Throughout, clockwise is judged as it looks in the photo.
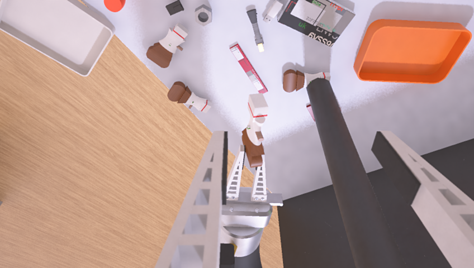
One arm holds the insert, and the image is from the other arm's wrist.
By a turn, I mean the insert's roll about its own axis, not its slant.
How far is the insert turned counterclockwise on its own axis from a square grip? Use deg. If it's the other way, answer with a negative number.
13
